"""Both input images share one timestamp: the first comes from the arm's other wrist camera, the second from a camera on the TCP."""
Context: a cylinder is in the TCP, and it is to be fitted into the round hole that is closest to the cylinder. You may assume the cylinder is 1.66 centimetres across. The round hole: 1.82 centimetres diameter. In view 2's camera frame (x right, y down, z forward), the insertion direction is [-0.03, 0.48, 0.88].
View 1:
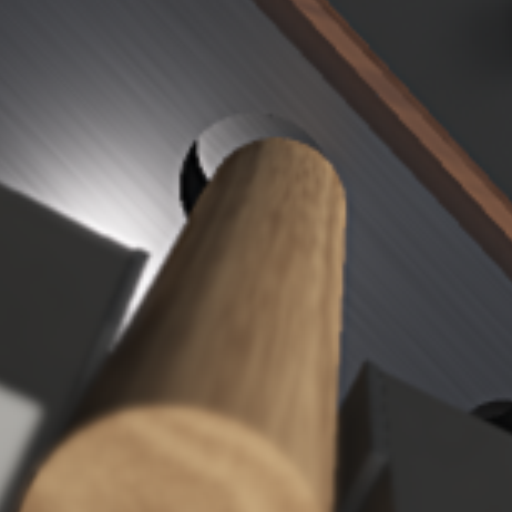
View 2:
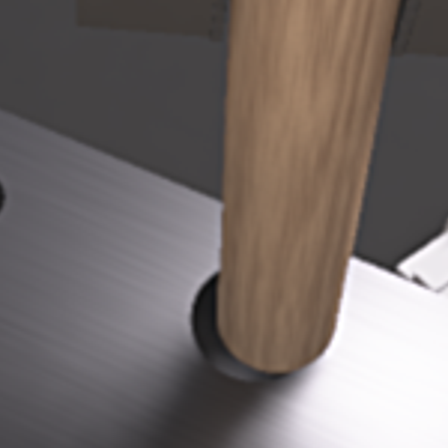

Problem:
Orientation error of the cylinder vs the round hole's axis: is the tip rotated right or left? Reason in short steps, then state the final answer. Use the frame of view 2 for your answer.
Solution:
Tip at (277, 317)
50 mm back along its center line: (300, 114)
If it were straight, that would be at (322, 136)
The difference has a component of 26.3 px left
At about 9.13 px/mm, that's 26.3 / 9.13 = 2.9 mm
Its rear end leans asin(2.9 / 50) = 3° that way, so its tip points right
=> Right

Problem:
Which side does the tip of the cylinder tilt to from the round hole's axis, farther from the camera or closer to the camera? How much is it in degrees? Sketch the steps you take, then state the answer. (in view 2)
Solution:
Tip at (277, 317)
50 mm back along its center line: (300, 114)
If it were straight, that would be at (322, 136)
The difference has a component of 16.5 px farther from the camera
At about 7.78 px/mm, that's 16.5 / 7.78 = 2.1 mm
Its rear end leans asin(2.1 / 50) = 2° that way, so its tip points closer to the camera
=> 2° closer
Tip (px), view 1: (275, 207)
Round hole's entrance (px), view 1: (255, 188)
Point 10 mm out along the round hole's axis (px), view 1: (251, 210)
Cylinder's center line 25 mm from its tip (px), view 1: (260, 256)
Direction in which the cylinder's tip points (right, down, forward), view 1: [0.02, -0.10, 1.00]
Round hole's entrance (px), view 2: (254, 319)
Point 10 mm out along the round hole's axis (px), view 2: (261, 290)
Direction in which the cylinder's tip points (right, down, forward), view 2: [0.02, 0.52, 0.85]
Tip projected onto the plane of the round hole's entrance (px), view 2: (275, 324)
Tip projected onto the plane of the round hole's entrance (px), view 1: (275, 202)
